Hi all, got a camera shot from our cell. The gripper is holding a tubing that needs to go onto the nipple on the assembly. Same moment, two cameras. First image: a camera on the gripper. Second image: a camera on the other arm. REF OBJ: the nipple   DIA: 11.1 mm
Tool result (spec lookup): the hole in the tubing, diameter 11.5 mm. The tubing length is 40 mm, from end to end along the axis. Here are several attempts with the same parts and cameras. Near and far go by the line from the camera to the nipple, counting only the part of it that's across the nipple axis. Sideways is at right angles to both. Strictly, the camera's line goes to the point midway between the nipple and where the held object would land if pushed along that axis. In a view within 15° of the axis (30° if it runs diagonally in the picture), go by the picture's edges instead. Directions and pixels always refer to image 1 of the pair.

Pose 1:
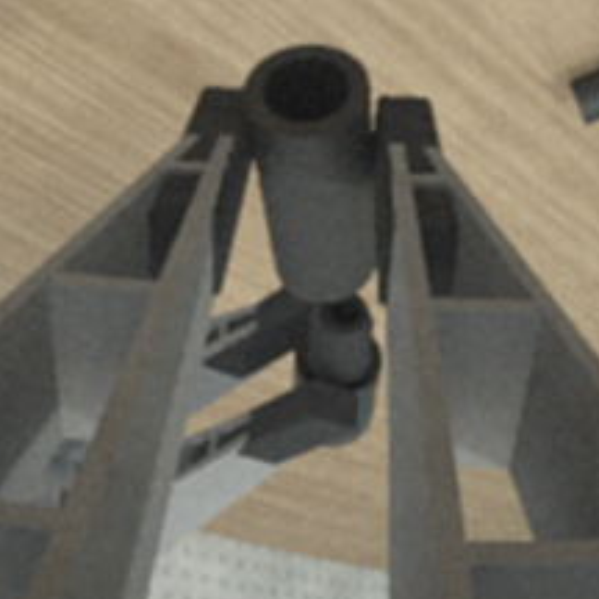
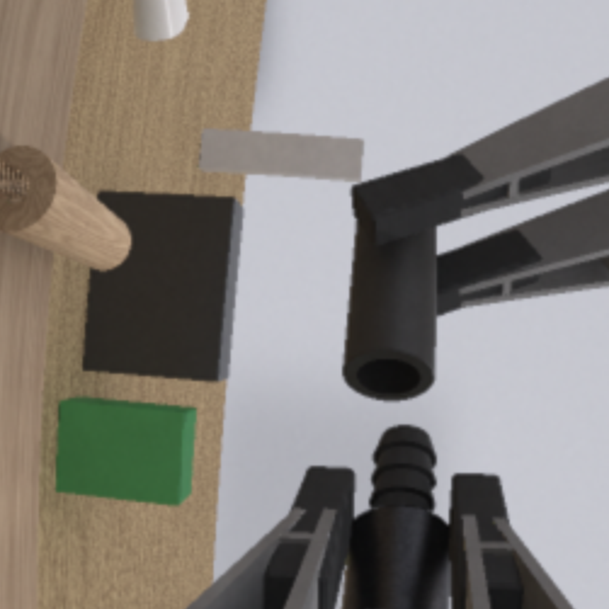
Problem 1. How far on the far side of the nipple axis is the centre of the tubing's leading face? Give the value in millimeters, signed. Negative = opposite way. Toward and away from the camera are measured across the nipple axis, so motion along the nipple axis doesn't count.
3
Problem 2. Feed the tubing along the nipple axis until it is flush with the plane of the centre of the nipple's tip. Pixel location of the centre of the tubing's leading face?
(323, 293)
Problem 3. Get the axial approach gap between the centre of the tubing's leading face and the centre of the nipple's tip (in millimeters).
11

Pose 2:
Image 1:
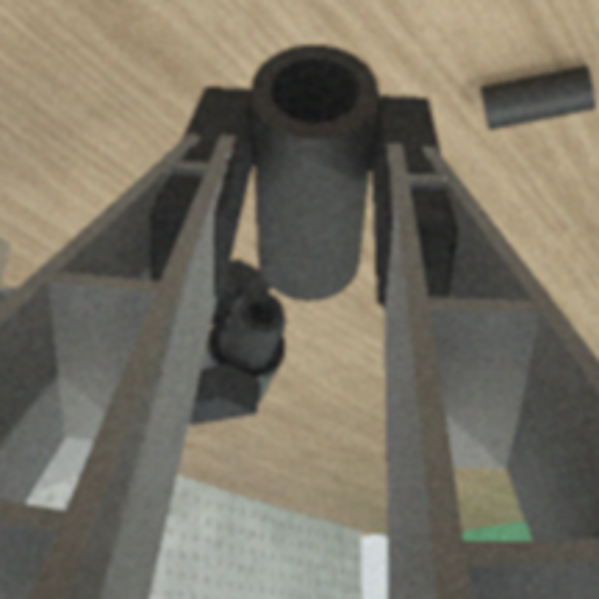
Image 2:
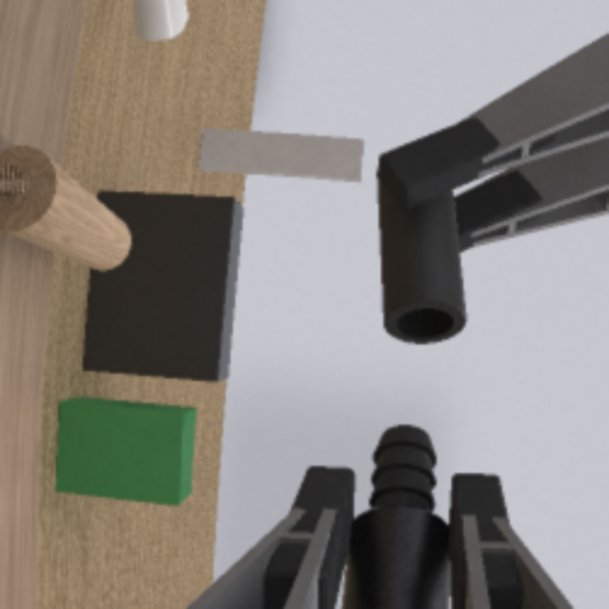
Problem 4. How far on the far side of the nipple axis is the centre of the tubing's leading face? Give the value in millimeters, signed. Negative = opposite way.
-2
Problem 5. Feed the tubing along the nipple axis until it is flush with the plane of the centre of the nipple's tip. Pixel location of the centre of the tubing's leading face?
(274, 326)
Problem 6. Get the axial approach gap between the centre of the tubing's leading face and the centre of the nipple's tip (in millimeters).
30

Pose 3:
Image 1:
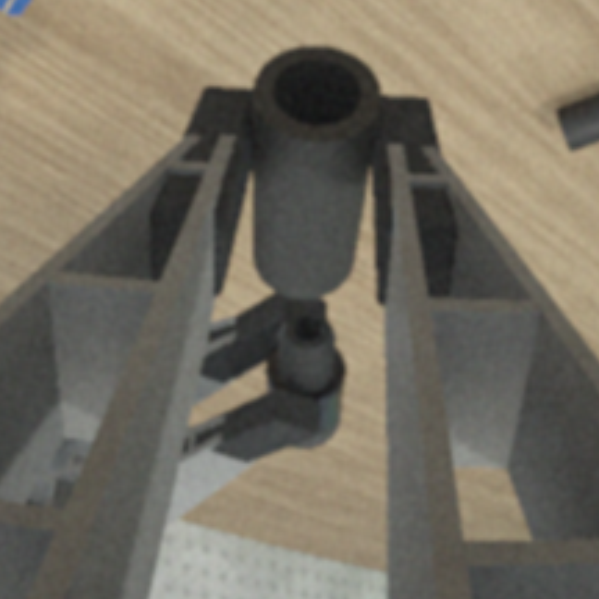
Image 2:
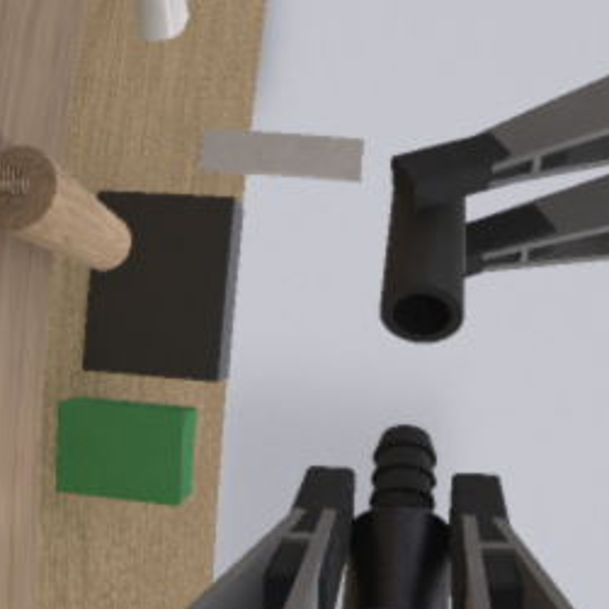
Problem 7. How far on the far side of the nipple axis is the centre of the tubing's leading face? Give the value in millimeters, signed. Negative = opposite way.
-2
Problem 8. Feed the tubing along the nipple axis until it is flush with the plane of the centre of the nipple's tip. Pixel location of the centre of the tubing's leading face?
(301, 336)
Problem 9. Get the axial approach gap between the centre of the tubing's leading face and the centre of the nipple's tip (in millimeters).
29
